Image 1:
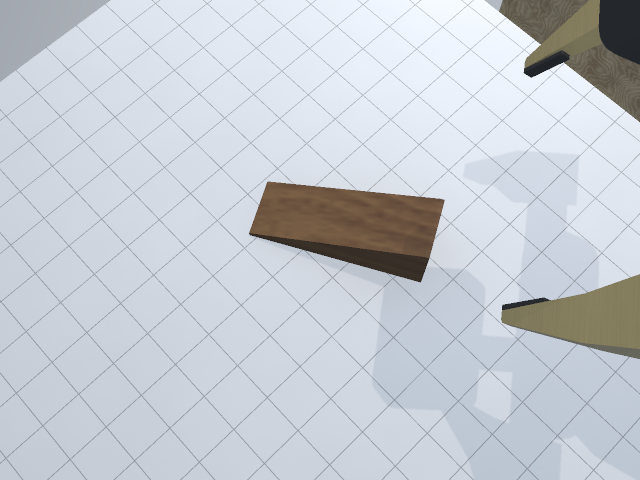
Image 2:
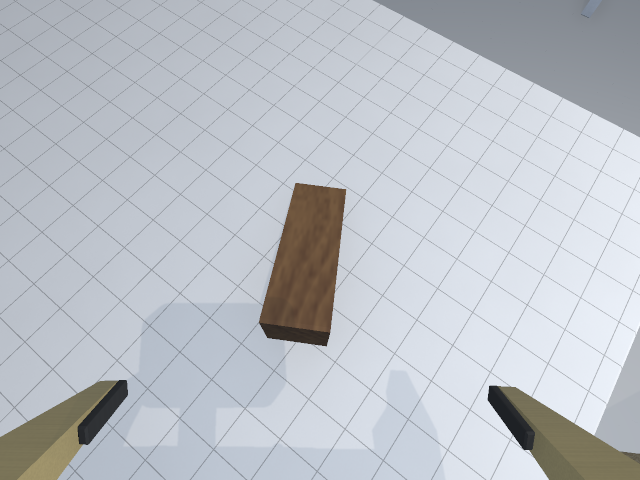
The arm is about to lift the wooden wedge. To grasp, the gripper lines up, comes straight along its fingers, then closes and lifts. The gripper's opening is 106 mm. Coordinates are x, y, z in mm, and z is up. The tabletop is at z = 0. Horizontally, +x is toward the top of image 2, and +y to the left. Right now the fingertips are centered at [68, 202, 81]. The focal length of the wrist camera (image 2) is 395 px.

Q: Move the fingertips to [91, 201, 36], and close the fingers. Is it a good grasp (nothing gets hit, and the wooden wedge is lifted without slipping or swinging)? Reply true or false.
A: false
